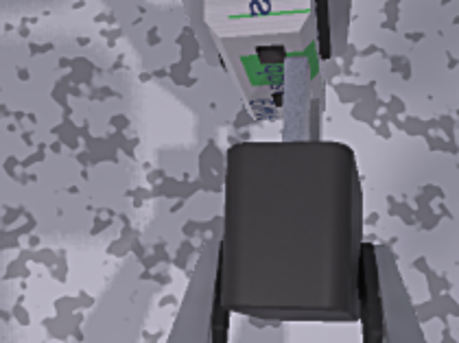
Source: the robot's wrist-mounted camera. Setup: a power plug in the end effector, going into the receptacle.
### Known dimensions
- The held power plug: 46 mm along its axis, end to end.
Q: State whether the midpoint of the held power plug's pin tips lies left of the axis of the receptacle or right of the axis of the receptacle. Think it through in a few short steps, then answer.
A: Leading end at (305, 84), receptacle at (279, 78)
Gap along the axis ≈ 1.7 mm
Pushed straight in, it lands at (305, 75)
Its miss has a component of 26.3 px right
Scale that way ≈ 4.99 px/mm
Offset = 26.3 / 4.99 = 5.3 mm
Final answer: Right
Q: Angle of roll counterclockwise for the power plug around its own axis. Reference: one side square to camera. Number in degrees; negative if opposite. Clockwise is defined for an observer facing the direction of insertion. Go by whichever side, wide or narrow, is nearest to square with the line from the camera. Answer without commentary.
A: 8
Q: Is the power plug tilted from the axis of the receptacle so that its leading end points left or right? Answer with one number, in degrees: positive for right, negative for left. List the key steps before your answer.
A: Leading end at (305, 84)
30 mm back along its center line: (301, 233)
If it were straight, that would be at (309, 232)
The difference has a component of 8.4 px left
At about 5.11 px/mm, that's 8.4 / 5.11 = 1.6 mm
Its rear end leans asin(1.6 / 30) = 3° that way, so its leading end points right
Final answer: 3
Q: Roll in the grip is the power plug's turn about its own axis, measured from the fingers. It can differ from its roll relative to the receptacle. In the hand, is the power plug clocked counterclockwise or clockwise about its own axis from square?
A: Counterclockwise
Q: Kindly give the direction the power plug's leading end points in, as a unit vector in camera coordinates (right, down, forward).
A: [0.03, -1.00, 0.06]
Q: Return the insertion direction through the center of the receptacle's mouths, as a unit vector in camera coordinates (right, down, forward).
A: [-0.02, -0.99, 0.10]
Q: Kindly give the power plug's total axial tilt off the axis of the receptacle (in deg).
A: 4°
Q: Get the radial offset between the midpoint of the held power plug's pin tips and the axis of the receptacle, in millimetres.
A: 5.4 mm
